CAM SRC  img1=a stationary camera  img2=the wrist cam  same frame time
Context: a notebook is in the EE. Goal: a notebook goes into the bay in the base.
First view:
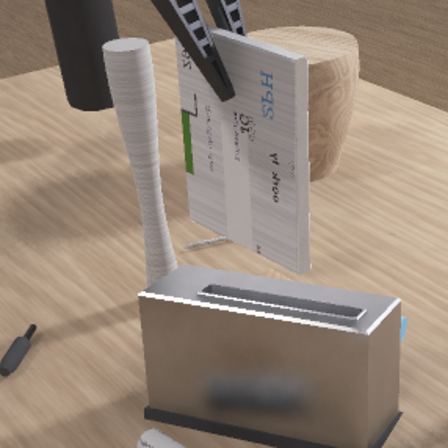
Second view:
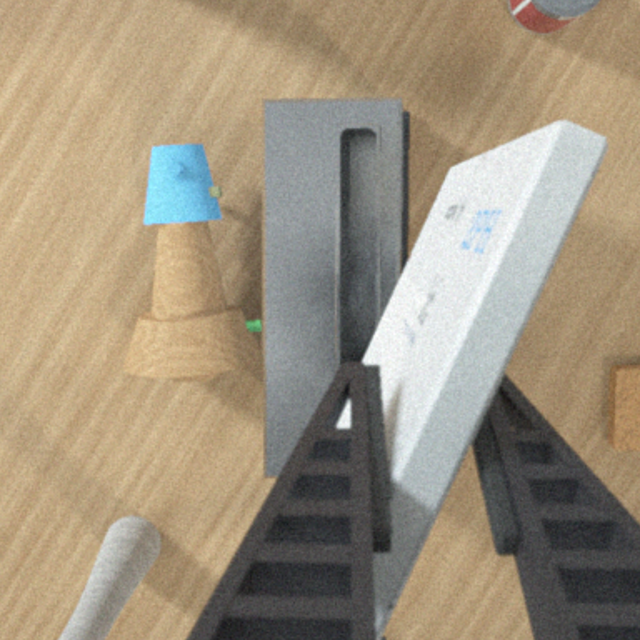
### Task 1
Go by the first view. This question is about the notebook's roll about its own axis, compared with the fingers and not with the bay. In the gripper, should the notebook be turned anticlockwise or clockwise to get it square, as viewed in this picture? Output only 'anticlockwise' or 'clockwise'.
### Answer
anticlockwise
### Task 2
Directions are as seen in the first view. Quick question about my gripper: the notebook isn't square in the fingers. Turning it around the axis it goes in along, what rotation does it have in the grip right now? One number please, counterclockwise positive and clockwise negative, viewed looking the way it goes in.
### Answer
-24°
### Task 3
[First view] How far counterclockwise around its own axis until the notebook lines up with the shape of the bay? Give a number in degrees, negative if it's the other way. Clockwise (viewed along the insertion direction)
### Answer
24
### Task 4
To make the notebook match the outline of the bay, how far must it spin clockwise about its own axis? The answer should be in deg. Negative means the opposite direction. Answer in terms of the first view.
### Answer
-24
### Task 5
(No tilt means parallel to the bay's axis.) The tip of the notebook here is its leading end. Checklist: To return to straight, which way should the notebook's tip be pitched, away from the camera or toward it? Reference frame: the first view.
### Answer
The tip should be pitched 6° toward the camera.
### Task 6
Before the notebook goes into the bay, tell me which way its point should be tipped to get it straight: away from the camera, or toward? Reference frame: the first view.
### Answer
Toward
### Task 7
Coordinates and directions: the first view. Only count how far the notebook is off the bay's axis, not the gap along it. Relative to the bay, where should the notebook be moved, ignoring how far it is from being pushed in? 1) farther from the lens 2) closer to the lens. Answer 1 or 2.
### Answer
1
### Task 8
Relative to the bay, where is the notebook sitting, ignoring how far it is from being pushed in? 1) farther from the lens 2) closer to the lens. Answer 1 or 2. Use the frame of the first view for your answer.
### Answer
2
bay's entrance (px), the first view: (280, 300)
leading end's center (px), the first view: (247, 244)
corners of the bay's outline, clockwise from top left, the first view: (199, 291), (210, 283), (364, 308), (355, 317)
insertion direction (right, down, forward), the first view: [0.00, 0.88, 0.47]
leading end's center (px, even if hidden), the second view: (402, 308)
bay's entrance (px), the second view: (357, 261)
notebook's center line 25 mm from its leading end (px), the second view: (412, 324)
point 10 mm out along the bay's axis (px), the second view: (355, 265)
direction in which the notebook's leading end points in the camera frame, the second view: [0.03, -0.03, 1.00]
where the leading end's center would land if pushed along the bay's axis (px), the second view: (403, 290)
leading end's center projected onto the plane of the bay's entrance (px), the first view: (250, 308)
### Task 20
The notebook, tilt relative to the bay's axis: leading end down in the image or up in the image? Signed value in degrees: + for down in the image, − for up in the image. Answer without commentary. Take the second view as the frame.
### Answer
2
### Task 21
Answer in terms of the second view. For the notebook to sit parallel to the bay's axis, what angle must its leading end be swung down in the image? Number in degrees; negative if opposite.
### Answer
-2
